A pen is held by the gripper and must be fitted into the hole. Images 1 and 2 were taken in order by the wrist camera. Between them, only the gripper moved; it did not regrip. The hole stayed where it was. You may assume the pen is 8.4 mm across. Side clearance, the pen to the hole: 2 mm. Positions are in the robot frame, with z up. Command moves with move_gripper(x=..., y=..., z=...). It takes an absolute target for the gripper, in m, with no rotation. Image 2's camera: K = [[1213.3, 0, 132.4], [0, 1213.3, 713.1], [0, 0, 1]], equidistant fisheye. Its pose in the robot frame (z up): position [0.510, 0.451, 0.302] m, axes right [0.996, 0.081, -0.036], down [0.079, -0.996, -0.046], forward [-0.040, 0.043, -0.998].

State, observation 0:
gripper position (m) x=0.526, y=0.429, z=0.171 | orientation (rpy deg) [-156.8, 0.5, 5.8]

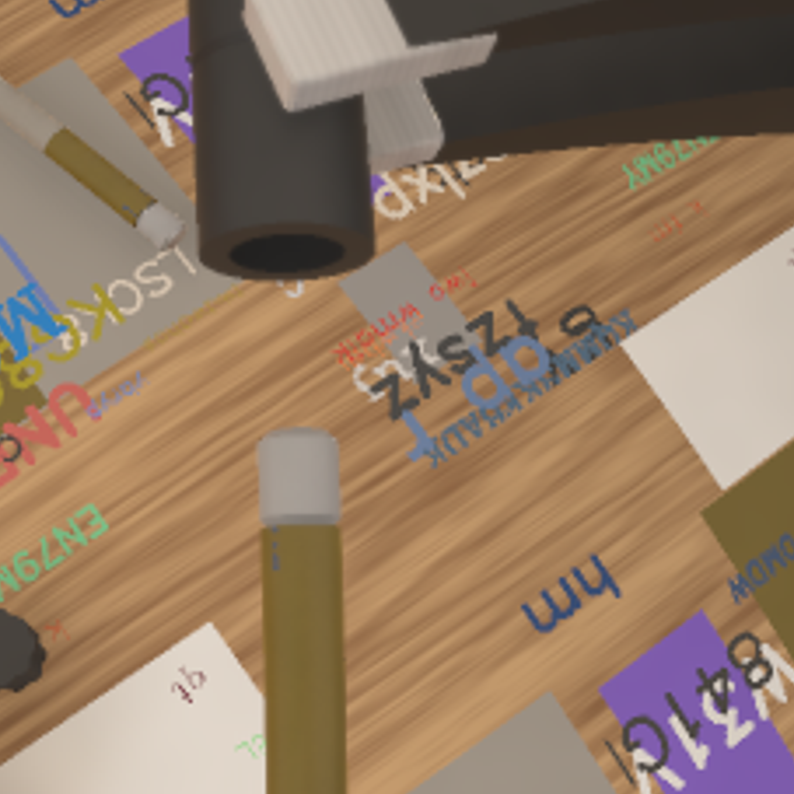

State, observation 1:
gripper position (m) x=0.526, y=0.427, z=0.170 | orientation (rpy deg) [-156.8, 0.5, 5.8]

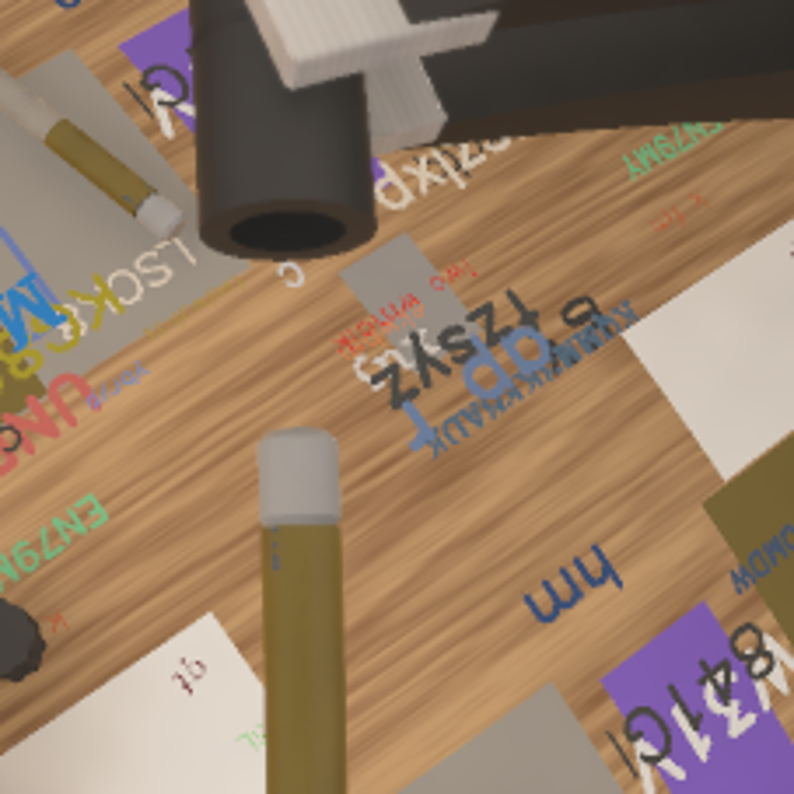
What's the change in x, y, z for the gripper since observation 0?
x=0.000, y=-0.002, z=-0.001
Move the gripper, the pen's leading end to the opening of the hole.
move_gripper(x=0.524, y=0.448, z=0.173)
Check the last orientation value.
[-156.8, 0.5, 5.8]
